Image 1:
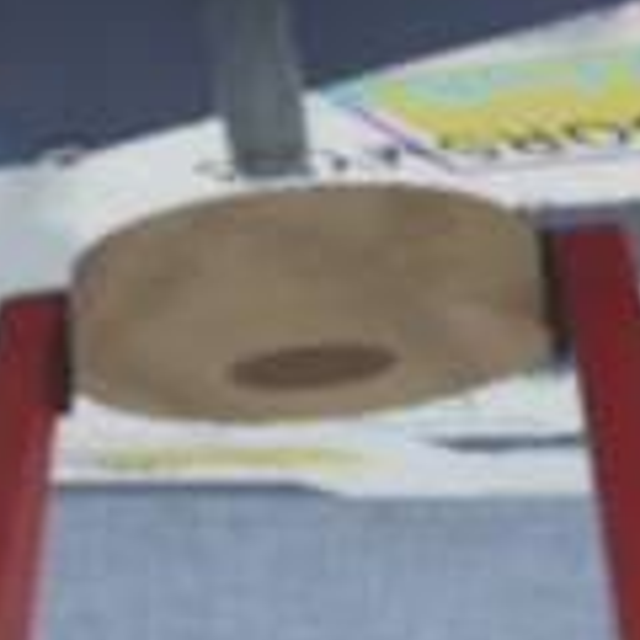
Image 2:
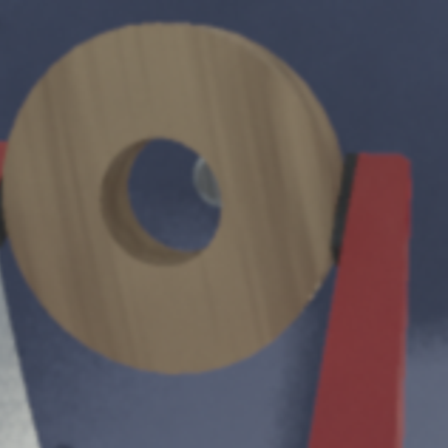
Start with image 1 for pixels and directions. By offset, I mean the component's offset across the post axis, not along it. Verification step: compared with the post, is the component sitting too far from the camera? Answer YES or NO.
NO
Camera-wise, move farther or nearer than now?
Farther
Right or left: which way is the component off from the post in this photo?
It's off to the right.
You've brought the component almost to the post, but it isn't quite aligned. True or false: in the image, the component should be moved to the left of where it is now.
True
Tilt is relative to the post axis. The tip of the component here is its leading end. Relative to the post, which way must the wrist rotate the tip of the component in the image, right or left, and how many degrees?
Left, 5 degrees
